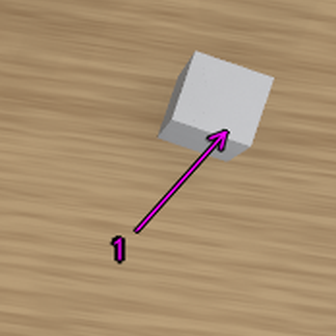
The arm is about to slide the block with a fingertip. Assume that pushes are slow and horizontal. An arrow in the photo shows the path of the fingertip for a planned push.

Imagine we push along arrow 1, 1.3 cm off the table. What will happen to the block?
It slides, and turns counterclockwise by about 30° (seen from above).
